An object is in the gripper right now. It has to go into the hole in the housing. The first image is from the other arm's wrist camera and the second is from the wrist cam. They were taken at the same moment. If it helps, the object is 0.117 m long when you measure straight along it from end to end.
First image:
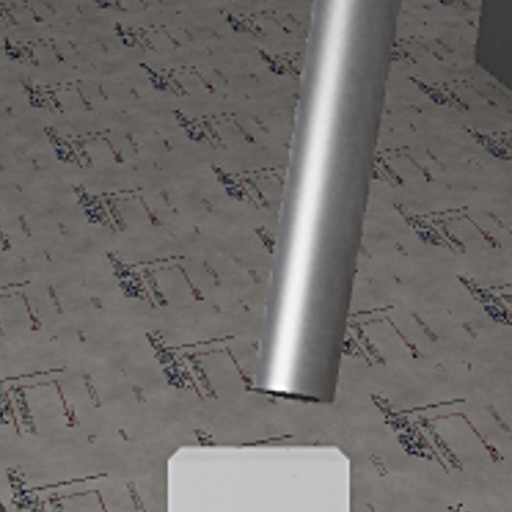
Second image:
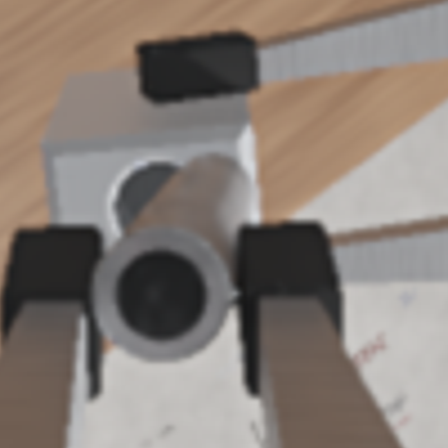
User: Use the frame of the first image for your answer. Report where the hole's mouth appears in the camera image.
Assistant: x=270, y=447
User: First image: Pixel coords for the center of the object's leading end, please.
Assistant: x=292, y=396
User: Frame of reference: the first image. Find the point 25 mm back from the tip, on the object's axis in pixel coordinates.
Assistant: x=318, y=236
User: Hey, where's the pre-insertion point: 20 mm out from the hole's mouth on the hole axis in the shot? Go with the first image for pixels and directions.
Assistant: x=270, y=325
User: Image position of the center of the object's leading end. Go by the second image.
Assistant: x=213, y=195
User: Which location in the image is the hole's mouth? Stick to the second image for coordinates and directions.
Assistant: x=160, y=208
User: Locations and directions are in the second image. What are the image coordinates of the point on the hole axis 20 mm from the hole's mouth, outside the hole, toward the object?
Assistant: x=157, y=241
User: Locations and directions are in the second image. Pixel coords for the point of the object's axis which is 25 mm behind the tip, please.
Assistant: x=205, y=209
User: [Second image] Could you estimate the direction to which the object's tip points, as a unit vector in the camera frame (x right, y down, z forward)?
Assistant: [0.06, -0.12, 0.99]
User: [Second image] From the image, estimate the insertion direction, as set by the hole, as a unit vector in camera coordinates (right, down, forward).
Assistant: [0.01, -0.28, 0.96]
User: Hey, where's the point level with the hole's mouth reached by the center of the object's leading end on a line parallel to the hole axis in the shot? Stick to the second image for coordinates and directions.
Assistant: x=212, y=183
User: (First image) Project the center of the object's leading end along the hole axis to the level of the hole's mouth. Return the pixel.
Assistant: x=292, y=447
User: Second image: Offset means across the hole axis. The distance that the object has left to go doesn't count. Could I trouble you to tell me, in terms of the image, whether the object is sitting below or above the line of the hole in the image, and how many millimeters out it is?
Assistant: Above, 4 mm
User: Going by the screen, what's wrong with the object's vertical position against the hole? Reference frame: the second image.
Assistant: It's high
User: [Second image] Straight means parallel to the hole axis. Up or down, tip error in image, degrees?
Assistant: Down 9°
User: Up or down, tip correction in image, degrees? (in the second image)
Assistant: Up 9°
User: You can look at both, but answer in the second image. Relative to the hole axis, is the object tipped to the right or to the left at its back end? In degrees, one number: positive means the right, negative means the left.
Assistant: -3
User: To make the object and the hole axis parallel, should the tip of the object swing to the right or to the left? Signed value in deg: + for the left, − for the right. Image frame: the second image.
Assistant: 3
